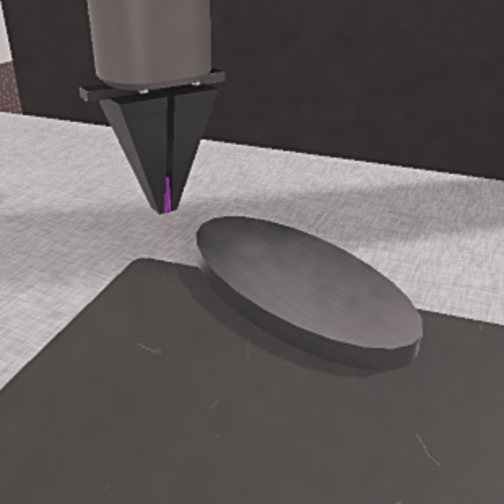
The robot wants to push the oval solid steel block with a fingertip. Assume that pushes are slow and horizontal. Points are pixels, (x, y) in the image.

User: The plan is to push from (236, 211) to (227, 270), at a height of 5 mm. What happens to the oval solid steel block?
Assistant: It slides, and turns counterclockwise by about 25° (seen from above).
